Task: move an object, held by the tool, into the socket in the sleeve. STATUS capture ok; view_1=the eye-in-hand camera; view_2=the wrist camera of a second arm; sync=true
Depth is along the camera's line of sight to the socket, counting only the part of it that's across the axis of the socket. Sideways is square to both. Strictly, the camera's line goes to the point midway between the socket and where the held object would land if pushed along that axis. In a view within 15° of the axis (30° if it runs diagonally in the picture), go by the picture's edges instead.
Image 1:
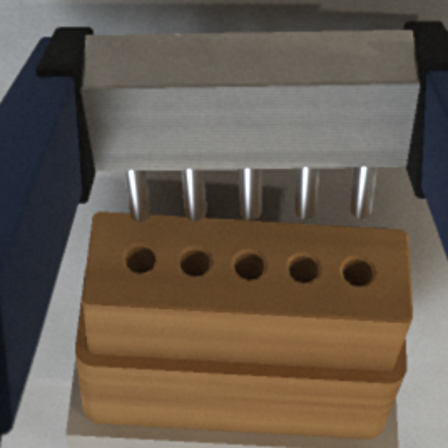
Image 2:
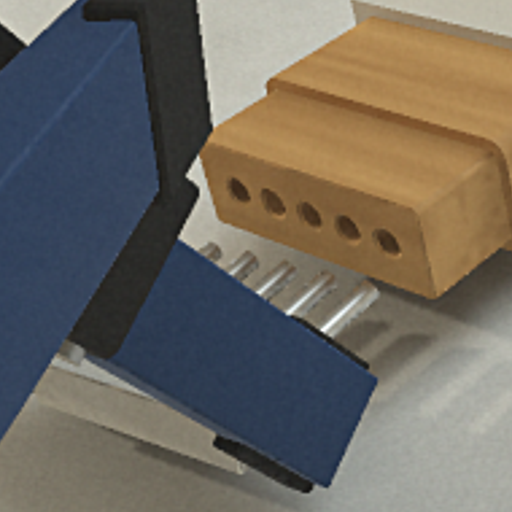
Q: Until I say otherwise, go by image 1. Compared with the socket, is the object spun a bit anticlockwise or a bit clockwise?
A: anticlockwise
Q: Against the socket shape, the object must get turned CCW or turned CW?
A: CW
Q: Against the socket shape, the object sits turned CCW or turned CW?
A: CCW
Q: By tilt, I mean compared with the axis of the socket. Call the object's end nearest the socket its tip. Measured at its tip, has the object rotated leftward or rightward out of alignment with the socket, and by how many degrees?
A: Rightward, 4°
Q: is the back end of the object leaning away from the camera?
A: yes
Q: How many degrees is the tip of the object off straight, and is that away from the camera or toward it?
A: 2°, toward the camera
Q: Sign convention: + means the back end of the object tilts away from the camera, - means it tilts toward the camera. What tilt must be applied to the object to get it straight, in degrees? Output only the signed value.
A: -2
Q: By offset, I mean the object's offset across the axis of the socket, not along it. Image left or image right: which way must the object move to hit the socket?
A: Image right
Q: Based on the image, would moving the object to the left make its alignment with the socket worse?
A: Yes
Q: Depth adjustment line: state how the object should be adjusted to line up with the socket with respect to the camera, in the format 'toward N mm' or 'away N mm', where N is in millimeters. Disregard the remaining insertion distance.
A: toward 5.4 mm
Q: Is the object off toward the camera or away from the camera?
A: away from the camera
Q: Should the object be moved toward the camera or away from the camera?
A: toward the camera
